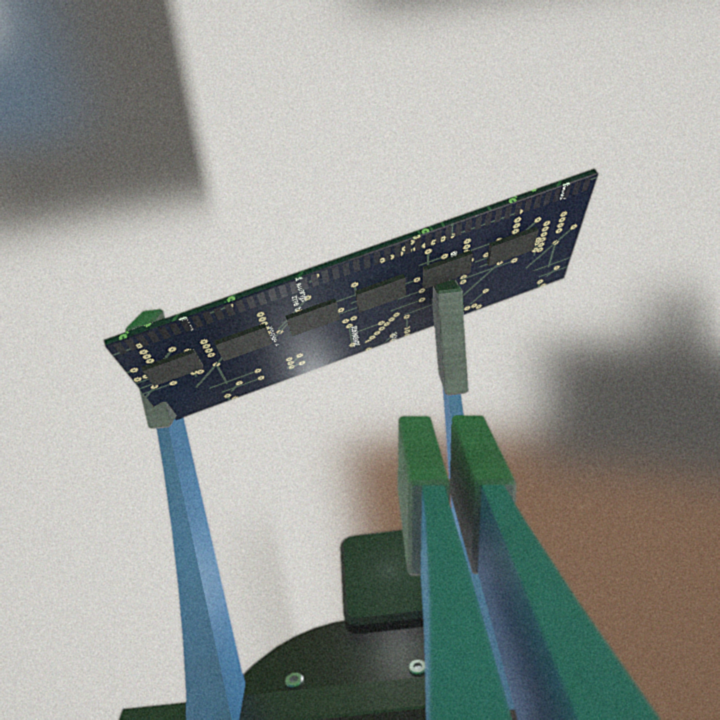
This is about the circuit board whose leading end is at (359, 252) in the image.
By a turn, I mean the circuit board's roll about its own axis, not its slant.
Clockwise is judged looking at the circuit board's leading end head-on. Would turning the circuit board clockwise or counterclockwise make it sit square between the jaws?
clockwise

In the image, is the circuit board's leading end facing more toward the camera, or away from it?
toward

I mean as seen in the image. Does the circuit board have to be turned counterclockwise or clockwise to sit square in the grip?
clockwise

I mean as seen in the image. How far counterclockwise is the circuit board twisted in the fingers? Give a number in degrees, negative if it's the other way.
15.3
